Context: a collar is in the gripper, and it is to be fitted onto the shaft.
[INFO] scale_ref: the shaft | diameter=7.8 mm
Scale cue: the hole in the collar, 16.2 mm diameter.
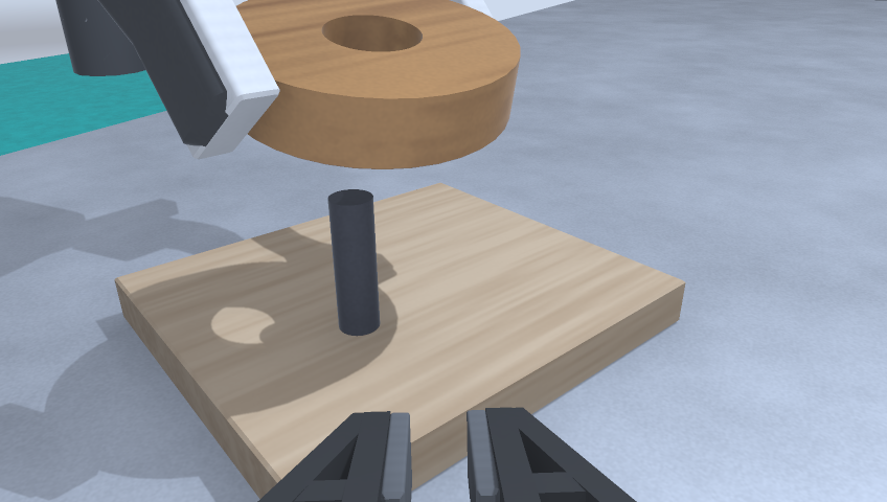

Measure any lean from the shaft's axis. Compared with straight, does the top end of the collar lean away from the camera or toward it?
toward

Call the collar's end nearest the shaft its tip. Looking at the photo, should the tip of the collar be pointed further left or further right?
It should be pointed further right.

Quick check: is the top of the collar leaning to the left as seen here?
No.

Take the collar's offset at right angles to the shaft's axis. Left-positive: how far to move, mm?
4.5 mm

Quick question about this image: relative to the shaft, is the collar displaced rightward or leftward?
It's displaced rightward.

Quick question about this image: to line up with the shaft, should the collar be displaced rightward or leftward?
It should be displaced leftward.

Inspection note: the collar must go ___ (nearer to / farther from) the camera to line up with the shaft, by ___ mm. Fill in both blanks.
Nearer to, 5.8 mm
